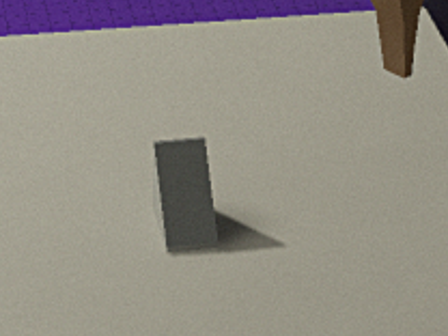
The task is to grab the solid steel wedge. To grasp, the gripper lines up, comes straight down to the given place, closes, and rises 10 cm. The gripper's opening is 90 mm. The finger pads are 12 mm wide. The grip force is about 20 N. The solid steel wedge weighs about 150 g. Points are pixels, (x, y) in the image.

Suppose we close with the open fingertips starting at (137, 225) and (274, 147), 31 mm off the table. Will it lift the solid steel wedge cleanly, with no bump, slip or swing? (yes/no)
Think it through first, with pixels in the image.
Way in: clear.
Between the pads: nothing. They close 9 mm to the side of it.
Answer: no
